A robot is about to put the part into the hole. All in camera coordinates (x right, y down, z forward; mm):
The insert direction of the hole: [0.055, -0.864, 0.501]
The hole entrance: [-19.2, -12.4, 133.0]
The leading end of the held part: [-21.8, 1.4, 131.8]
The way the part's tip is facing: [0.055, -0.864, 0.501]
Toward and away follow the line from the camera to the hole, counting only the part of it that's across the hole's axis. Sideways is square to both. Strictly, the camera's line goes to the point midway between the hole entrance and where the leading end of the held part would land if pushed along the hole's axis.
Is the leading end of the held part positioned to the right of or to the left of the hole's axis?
Left

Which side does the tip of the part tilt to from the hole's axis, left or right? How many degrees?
0°

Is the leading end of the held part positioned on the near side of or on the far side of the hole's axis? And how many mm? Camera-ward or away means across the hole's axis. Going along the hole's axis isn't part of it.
6.2 mm to the far side

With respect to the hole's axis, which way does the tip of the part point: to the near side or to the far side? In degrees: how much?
0°
